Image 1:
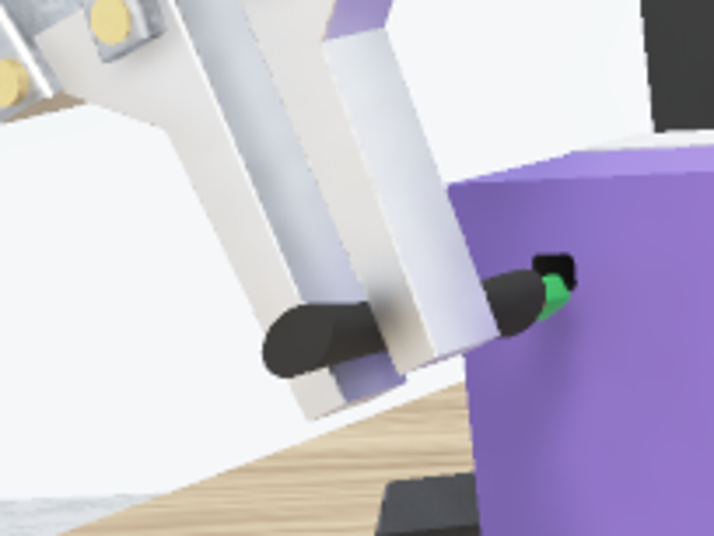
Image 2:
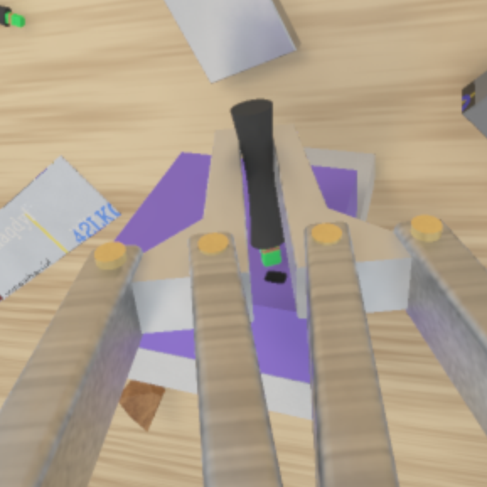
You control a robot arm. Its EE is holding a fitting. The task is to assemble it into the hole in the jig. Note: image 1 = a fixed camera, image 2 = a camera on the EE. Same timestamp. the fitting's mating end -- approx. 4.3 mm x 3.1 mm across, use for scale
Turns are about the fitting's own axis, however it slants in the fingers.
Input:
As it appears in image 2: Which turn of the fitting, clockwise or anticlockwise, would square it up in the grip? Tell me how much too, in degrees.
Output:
Clockwise, 9.9 deg

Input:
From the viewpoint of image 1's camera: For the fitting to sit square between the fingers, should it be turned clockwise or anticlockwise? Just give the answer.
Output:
Clockwise
